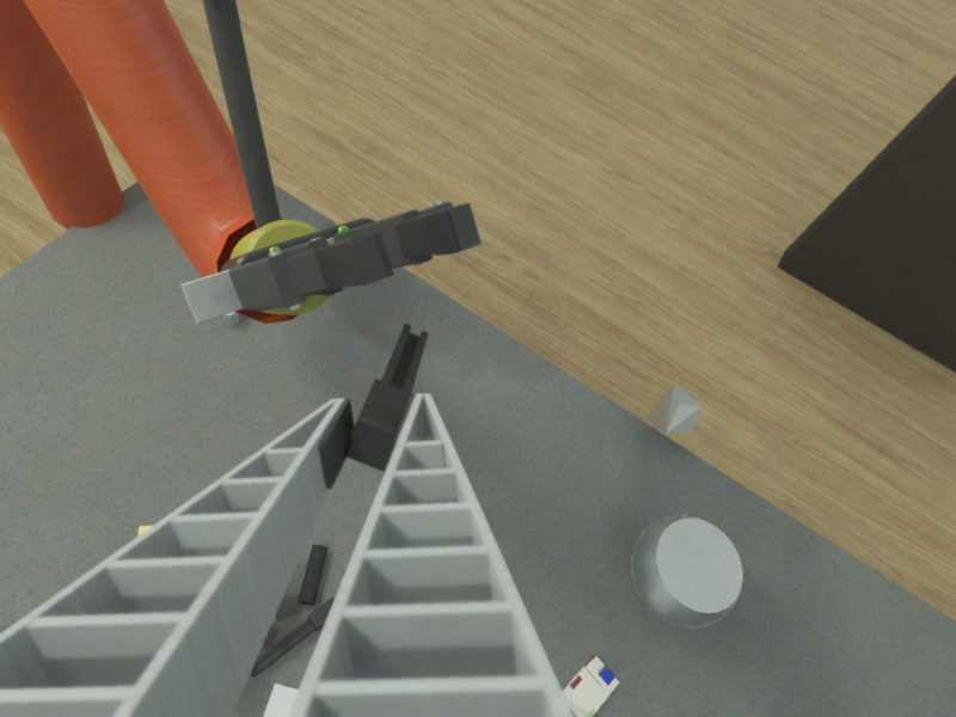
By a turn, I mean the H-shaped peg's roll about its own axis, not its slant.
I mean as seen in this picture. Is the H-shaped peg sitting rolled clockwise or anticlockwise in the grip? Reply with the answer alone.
clockwise
